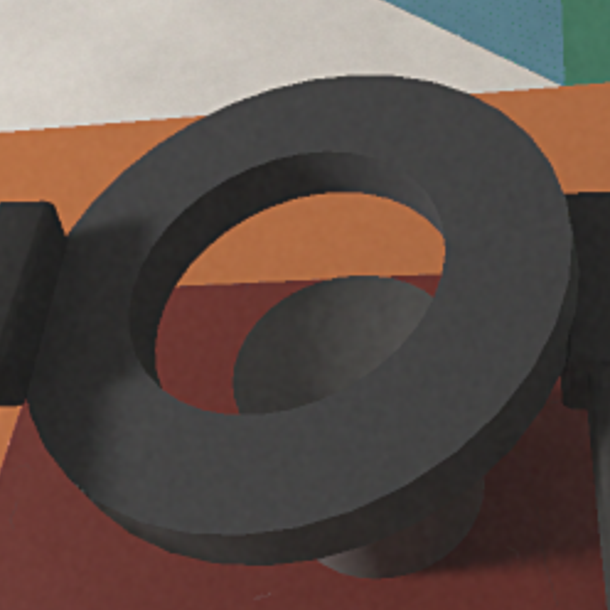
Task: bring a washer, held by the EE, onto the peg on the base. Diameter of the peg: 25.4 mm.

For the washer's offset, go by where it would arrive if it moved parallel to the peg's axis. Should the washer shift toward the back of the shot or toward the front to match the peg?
Toward the front
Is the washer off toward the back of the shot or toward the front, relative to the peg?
Toward the back
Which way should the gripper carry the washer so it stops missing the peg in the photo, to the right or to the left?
It should carry it to the right.
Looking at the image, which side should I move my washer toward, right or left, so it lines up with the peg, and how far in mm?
Right, 2.8 mm
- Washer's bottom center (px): (302, 311)
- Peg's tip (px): (345, 363)
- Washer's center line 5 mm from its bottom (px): (287, 283)
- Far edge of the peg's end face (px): (319, 282)
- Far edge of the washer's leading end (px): (250, 143)
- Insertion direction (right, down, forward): [0.19, 0.62, 0.76]
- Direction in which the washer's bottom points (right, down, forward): [0.30, 0.59, 0.75]
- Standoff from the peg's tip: 0.45 cm
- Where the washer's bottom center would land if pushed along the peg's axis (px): (310, 337)
